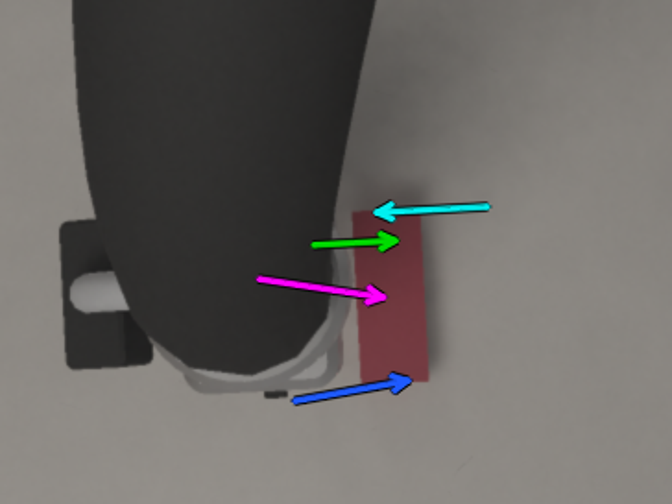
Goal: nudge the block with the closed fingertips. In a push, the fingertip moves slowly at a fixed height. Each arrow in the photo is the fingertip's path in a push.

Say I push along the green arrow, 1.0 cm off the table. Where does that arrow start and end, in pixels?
From (314, 245) to (395, 240)

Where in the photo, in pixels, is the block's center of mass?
(390, 296)

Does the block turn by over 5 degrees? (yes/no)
yes
